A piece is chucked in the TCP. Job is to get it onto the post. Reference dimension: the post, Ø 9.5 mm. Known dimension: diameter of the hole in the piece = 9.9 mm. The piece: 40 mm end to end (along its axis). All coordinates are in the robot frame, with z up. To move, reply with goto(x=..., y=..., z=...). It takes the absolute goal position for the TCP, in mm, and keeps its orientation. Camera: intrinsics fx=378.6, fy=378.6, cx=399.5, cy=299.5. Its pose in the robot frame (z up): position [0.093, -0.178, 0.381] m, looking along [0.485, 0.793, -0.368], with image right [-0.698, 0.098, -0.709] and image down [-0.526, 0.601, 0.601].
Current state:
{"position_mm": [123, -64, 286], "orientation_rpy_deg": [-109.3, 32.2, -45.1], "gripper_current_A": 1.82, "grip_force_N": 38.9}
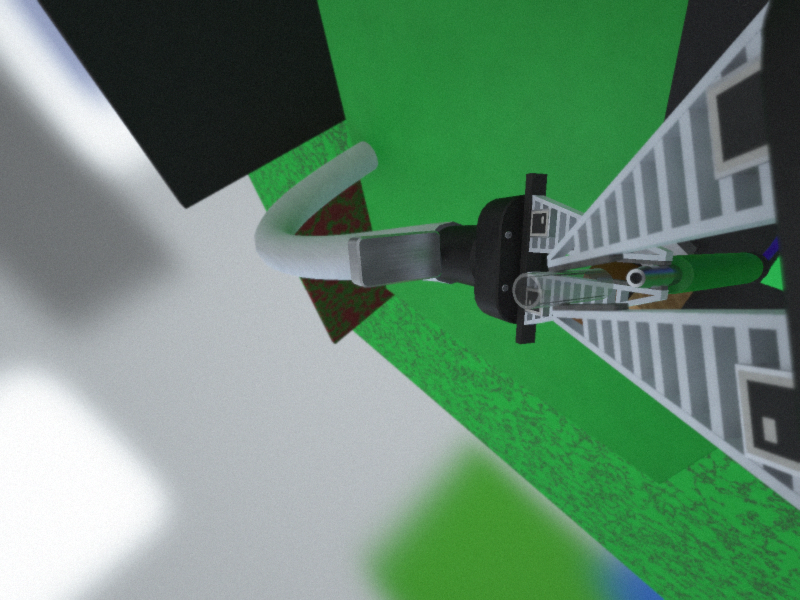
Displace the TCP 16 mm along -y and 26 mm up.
goto(x=123, y=-80, z=312)
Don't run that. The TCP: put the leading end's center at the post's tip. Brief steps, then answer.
Now at [123, -64, 286]
Move by [-8, 6, -18]
x: 123 - 8 = 115
y: -64 + 6 = -58
z: 286 - 18 = 268
Answer: goto(x=115, y=-58, z=268)
